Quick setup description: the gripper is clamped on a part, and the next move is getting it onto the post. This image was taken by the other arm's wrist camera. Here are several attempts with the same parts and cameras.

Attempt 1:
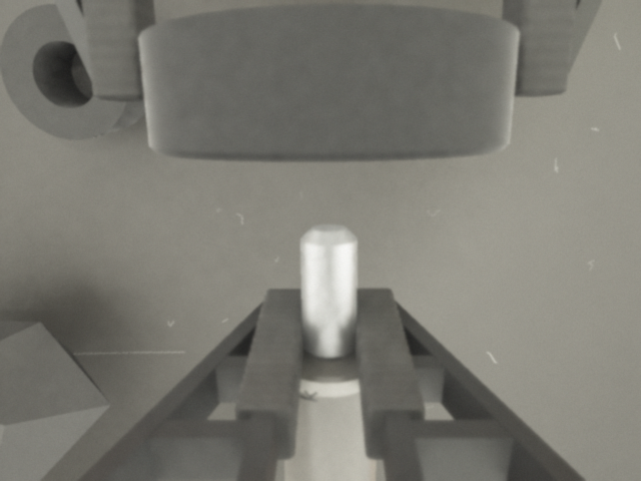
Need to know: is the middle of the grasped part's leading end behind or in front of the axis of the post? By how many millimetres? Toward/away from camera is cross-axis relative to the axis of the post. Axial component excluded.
0.0 mm
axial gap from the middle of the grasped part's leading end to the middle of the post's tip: 11.5 mm

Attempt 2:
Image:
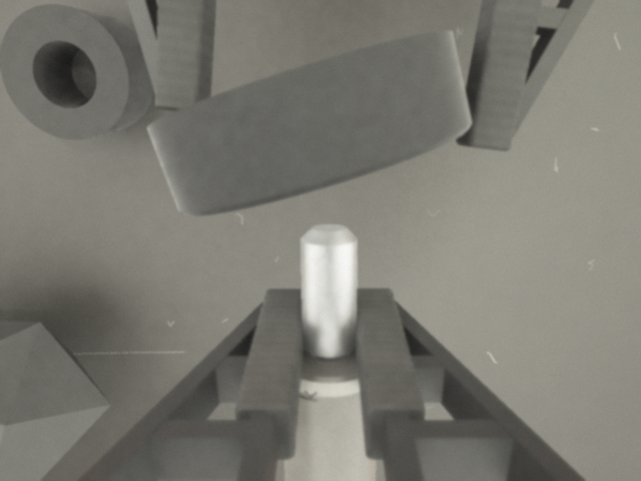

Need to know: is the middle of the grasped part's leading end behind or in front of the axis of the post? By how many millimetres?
9.6 mm behind
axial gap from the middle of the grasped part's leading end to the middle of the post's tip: 7.8 mm

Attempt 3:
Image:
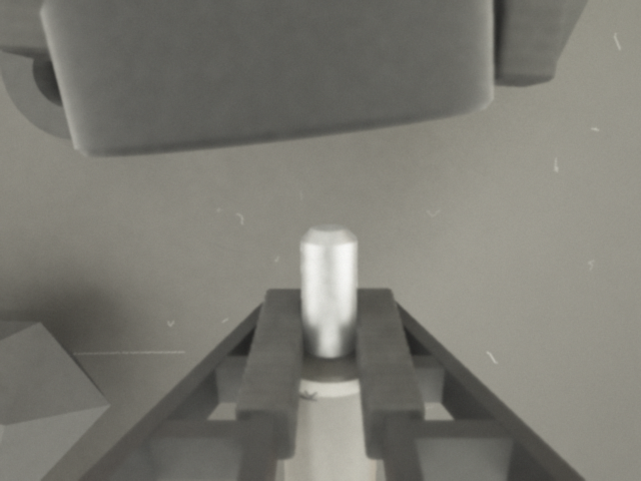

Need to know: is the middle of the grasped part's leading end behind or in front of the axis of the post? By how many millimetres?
7.7 mm in front
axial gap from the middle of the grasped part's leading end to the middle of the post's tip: 14.3 mm

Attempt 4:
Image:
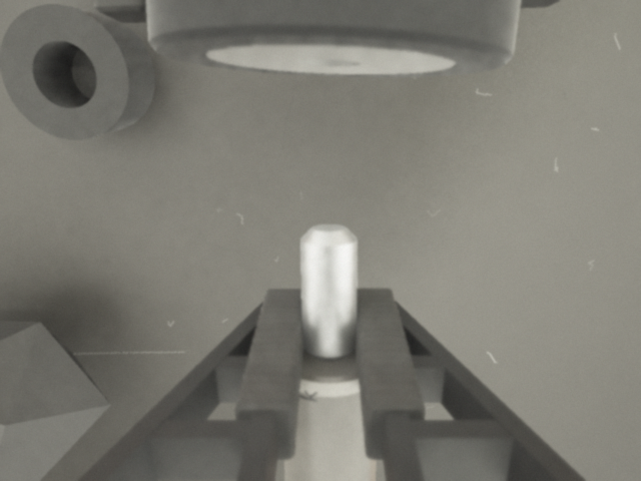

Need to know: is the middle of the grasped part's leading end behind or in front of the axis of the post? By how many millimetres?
2.1 mm behind
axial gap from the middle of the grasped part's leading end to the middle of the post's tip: 22.8 mm

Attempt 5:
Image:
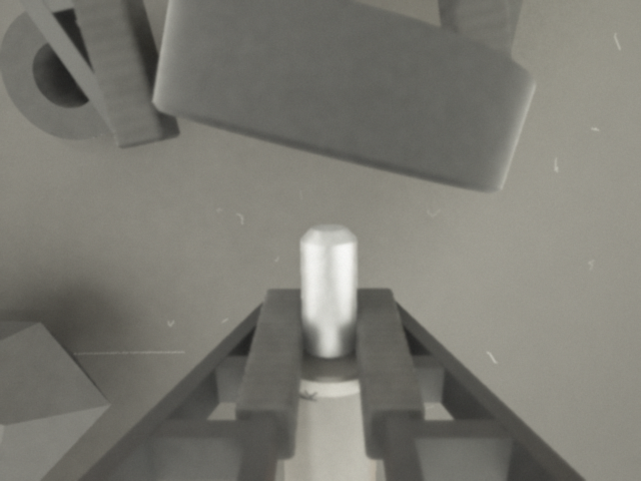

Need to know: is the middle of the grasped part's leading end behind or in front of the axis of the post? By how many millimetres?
0.0 mm
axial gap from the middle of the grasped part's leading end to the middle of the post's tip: 11.1 mm

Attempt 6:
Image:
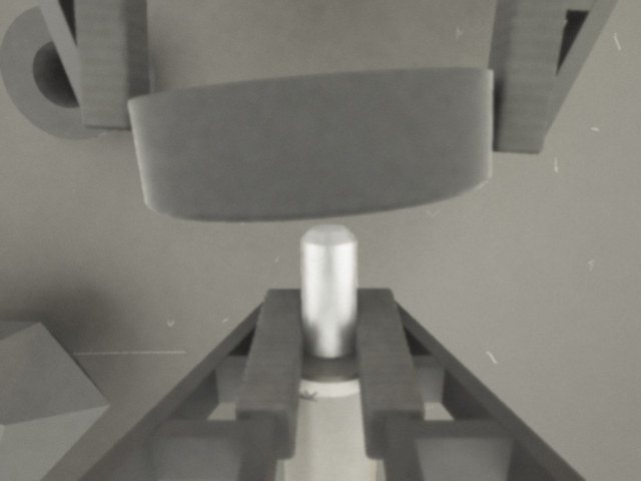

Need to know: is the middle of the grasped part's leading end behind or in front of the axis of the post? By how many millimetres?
0.8 mm behind
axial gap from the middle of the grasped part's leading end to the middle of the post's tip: 5.9 mm
